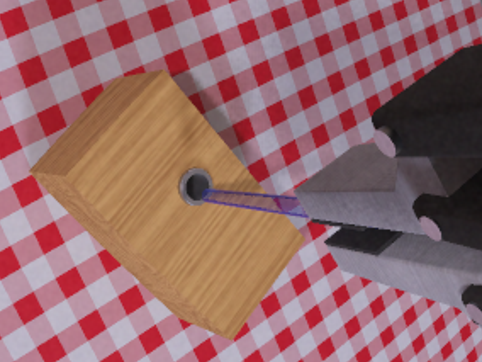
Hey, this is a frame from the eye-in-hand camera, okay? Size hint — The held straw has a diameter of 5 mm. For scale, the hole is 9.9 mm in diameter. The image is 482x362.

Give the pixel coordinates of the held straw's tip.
(208, 195)
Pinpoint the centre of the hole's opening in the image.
(197, 187)
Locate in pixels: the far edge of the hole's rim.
(209, 188)
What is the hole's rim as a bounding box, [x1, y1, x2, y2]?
[185, 173, 209, 200]
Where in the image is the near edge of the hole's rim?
(185, 185)
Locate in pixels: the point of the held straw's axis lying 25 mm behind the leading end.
(232, 198)
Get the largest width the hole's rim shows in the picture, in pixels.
27
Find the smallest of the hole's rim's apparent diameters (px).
23
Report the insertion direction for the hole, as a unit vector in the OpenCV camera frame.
[-0.67, -0.05, 0.74]
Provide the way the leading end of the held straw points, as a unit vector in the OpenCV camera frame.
[-0.49, -0.02, 0.87]
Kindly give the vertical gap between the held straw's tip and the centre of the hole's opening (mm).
10
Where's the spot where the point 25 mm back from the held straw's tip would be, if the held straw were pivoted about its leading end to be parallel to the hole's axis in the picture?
(248, 200)
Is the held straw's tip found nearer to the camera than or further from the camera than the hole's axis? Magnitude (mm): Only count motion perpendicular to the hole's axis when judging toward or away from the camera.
1 mm nearer
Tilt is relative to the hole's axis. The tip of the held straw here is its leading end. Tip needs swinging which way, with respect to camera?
Toward the camera.
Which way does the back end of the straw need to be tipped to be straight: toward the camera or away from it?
The back end needs to be tipped away from the camera.
